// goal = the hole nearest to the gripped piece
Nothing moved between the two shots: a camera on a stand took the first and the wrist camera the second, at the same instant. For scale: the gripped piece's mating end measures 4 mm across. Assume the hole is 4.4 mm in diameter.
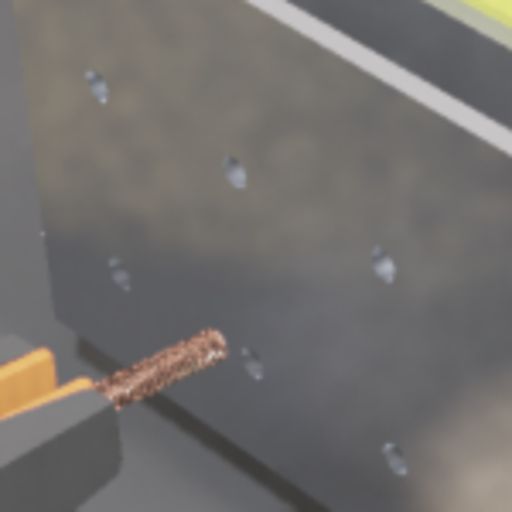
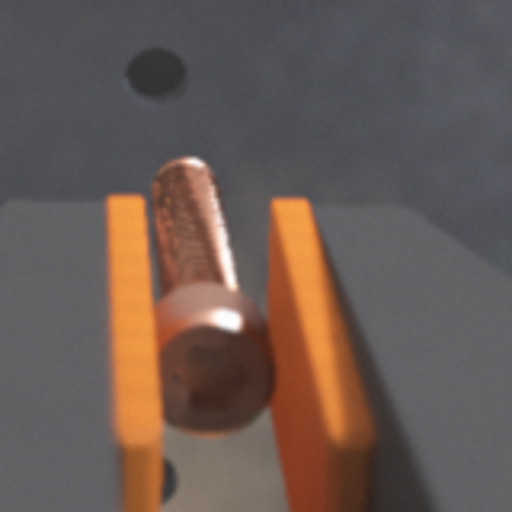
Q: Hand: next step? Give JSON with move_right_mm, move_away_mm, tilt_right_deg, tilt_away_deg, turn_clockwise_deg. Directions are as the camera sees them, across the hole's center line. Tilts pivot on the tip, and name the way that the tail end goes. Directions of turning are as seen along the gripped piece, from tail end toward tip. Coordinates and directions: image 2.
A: {"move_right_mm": -0.9, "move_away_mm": 0.6, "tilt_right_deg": 0, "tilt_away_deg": 0, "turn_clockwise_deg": 0}
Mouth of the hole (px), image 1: (382, 264)
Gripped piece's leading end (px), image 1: (217, 343)
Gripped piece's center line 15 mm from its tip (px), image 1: (112, 394)
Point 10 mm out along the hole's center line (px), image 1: (318, 295)
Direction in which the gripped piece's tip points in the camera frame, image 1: [0.70, -0.40, 0.59]
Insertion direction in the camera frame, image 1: [0.70, -0.40, 0.59]
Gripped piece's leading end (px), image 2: (185, 190)
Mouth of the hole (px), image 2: (156, 78)
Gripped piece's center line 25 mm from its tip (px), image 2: (208, 365)
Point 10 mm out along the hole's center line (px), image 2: (161, 121)
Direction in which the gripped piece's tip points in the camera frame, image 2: [0.00, -0.15, 0.99]
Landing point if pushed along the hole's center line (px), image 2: (168, 68)
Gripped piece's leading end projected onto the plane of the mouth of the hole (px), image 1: (386, 262)
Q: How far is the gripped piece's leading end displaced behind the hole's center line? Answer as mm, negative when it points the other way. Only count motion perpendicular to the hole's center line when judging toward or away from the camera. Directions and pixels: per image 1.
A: -1.1
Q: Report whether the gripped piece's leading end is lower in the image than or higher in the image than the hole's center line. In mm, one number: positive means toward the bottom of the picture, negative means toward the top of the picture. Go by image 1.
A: -0.1
